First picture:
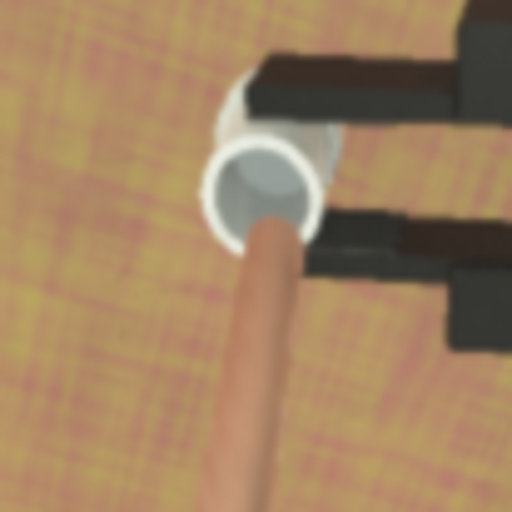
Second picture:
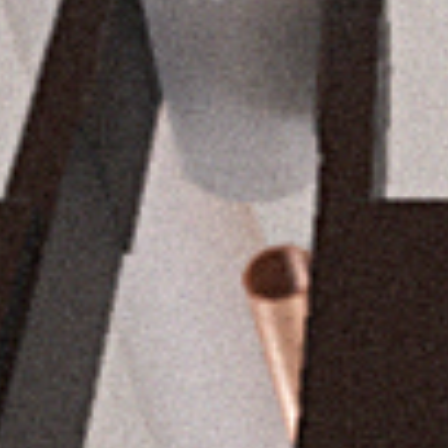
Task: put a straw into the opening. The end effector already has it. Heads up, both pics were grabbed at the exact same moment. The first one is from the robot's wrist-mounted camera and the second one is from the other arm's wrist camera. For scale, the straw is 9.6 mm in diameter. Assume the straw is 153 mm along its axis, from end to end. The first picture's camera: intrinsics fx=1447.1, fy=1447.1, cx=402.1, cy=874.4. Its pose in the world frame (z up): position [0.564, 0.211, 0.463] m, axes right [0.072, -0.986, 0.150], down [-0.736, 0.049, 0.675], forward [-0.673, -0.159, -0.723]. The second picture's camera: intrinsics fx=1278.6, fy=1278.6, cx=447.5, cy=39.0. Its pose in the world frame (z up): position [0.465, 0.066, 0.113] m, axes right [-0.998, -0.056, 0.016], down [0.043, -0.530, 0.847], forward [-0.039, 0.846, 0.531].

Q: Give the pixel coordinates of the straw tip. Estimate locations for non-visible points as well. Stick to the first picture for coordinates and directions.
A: [274, 246]
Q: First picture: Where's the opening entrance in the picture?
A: [261, 199]
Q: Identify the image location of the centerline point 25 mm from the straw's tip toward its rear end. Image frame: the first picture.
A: [263, 319]
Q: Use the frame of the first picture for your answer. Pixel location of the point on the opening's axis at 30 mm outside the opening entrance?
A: [243, 262]
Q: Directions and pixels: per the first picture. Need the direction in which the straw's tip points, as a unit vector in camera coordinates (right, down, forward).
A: [0.01, -0.73, 0.68]
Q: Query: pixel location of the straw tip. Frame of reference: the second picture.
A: [279, 273]
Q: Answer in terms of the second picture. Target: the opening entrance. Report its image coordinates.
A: [260, 137]
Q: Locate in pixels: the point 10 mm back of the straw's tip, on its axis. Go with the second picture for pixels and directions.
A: [292, 320]
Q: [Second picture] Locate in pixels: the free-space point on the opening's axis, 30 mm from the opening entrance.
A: [282, 292]
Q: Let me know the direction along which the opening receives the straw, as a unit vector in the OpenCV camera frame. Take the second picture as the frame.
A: [0.00, -0.74, -0.67]
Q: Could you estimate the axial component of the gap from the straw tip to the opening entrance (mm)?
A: 20.6
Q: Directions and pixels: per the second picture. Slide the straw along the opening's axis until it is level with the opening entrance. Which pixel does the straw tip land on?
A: [263, 162]
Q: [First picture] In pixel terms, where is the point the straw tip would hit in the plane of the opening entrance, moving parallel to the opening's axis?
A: [285, 205]
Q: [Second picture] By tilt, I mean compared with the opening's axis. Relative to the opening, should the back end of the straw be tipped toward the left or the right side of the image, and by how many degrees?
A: Toward the left side, 4.6 degrees
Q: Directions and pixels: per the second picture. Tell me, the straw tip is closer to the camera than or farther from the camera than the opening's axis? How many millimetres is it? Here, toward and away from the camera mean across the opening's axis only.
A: 4.1 mm closer
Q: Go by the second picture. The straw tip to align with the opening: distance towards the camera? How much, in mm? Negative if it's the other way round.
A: -4.1
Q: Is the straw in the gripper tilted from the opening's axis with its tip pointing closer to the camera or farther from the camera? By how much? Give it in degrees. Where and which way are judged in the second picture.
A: 2.1 degrees farther
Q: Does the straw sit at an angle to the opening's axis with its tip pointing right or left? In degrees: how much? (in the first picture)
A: 2.6 degrees left
